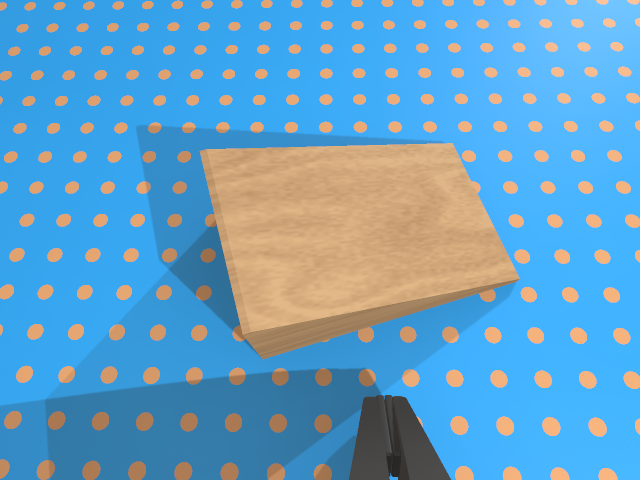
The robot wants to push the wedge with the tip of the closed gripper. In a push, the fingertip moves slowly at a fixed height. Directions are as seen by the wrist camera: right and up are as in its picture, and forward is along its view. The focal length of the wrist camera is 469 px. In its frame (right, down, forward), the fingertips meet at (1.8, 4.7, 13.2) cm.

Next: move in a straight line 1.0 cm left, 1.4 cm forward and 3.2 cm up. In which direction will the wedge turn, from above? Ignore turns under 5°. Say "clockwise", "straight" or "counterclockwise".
straight

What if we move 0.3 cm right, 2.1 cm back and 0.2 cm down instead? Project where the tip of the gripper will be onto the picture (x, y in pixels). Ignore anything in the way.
(407, 446)

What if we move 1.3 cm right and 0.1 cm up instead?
(430, 402)
